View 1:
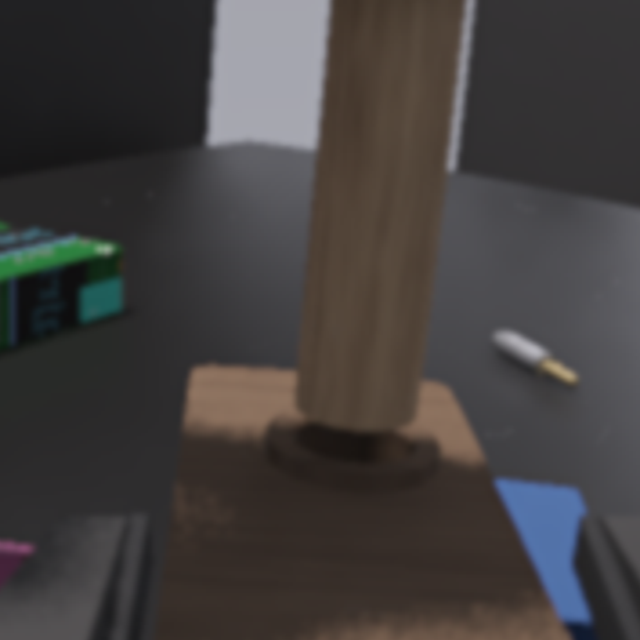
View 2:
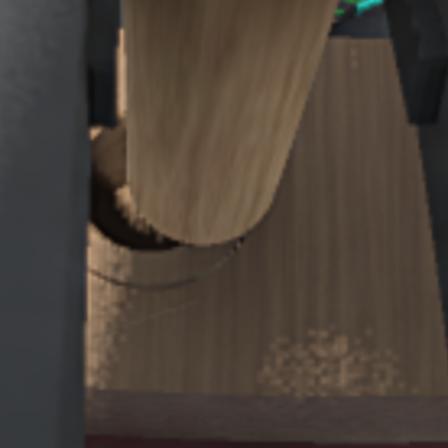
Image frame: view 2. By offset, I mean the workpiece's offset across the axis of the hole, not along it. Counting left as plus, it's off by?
-5 mm
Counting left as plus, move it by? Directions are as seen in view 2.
5 mm
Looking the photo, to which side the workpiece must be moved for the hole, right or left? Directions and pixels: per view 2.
Left
